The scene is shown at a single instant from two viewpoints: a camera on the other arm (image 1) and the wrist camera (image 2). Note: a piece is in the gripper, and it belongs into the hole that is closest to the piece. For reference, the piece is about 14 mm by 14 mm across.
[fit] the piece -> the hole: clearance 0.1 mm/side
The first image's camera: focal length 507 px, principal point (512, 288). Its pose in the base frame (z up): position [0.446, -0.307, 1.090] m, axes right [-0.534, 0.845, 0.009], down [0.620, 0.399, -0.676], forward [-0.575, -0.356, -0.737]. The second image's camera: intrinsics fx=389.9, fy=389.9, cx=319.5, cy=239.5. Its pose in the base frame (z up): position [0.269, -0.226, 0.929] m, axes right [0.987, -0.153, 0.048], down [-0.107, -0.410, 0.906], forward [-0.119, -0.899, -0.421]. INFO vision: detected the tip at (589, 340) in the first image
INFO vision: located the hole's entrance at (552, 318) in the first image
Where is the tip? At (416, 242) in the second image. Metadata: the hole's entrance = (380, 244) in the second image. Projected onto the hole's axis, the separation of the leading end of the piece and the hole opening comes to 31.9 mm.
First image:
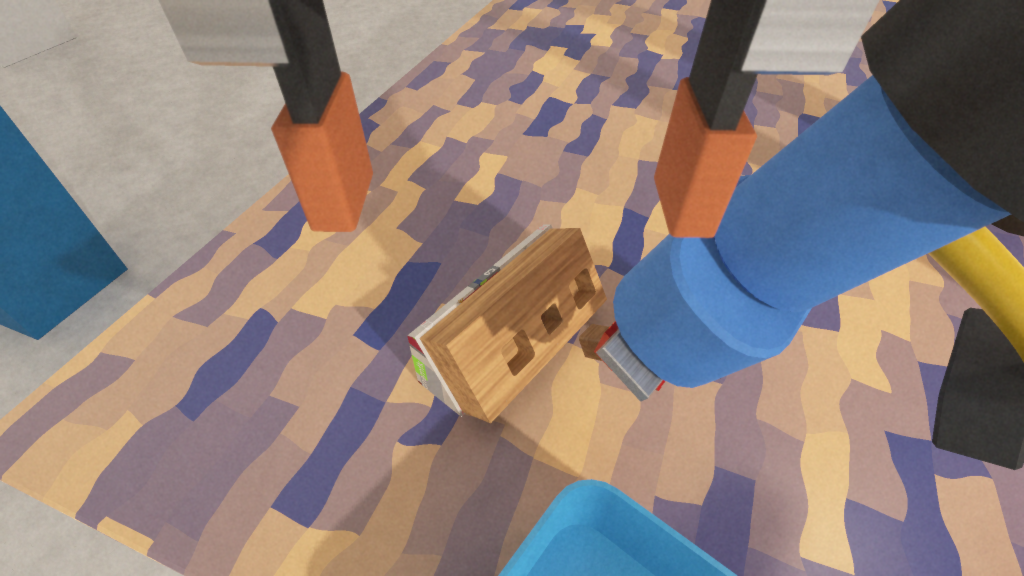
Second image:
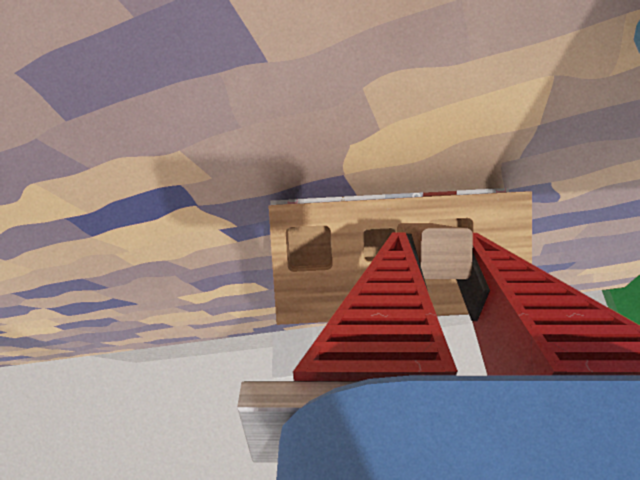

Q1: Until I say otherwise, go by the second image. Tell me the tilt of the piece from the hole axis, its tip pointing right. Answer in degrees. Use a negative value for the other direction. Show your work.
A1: Tip at (416, 242)
30 mm back along its center line: (443, 252)
If it were straight, that would be at (442, 253)
The difference has a component of 1.0 px right
At about 3.55 px/mm, that's 1.0 / 3.55 = 0.3 mm
Its tail end leans asin(0.3 / 30) = 1° that way, so its tip points left
Answer: -1

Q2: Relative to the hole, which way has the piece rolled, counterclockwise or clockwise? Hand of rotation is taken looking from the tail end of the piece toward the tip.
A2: clockwise

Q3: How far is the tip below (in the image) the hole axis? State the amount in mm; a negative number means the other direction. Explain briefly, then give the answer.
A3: Tip at (416, 242), hole at (380, 244)
Gap along the axis ≈ 31.9 mm
Pushed straight in, it lands at (398, 234)
Its miss has a component of 10.4 px up in the image
Scale that way ≈ 2.26 px/mm
Offset = 10.4 / 2.26 = 4.6 mm
Answer: -4.6
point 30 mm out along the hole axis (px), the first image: (592, 324)
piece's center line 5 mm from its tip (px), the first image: (596, 342)
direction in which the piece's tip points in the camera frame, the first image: [-0.66, -0.08, 0.75]
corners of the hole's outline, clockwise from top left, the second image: (363, 229), (395, 227), (396, 260), (364, 261)
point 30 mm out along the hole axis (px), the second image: (393, 254)
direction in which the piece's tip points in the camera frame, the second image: [-0.01, -0.09, 1.00]
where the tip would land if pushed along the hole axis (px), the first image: (546, 332)
